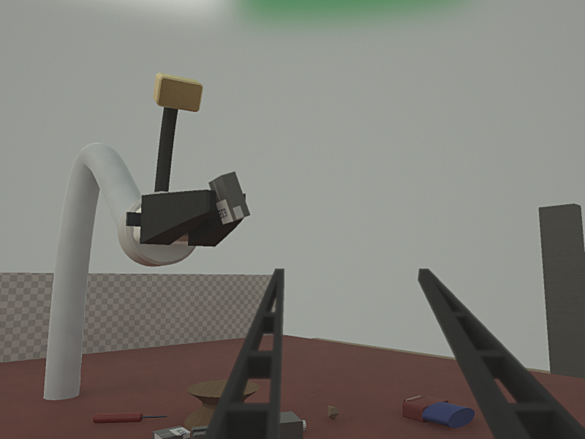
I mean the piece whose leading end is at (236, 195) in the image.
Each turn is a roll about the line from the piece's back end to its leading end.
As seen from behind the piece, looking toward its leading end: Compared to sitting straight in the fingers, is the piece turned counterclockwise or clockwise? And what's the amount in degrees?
clockwise, 22 degrees
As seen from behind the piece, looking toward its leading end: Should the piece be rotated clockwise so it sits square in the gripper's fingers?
no
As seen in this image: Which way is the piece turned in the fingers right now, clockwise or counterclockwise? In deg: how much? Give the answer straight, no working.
counterclockwise, 22 degrees
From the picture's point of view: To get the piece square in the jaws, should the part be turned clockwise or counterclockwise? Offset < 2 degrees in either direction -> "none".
clockwise
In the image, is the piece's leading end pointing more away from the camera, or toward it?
toward
